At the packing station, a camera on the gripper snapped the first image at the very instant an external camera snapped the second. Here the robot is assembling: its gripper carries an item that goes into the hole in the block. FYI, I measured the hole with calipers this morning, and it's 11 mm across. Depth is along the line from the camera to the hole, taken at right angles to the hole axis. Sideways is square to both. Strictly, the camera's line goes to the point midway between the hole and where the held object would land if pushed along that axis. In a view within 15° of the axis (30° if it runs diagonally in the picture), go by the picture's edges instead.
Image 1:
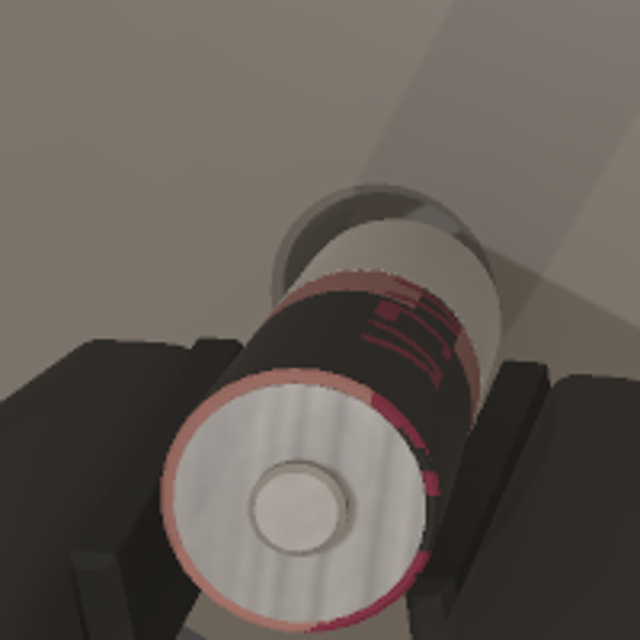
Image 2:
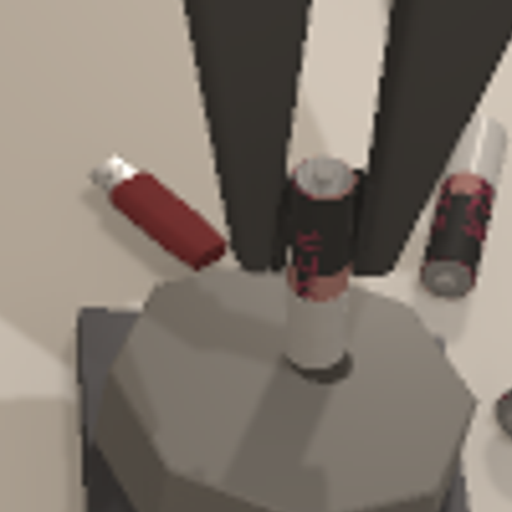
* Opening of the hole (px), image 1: (383, 296)
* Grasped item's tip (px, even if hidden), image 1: (399, 318)
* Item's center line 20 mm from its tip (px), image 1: (361, 388)
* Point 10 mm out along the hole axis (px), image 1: (335, 328)
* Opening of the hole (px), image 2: (320, 359)
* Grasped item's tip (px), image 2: (314, 349)
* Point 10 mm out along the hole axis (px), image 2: (330, 321)
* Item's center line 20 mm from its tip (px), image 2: (318, 272)
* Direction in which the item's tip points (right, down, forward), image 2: [0.15, 0.71, 0.68]
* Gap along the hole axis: 2.0 mm
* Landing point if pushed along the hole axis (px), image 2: (312, 356)
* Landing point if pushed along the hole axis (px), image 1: (408, 311)

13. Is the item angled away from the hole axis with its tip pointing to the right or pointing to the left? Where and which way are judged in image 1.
Left

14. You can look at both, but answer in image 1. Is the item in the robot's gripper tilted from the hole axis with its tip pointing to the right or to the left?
Left

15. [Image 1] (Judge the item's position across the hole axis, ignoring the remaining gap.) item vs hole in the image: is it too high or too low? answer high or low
low

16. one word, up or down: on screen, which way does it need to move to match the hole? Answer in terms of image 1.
up

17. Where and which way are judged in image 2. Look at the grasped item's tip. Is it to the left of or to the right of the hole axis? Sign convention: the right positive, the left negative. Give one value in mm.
-1.5

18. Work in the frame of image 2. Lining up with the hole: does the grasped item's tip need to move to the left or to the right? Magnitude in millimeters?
Right, 1.5 mm
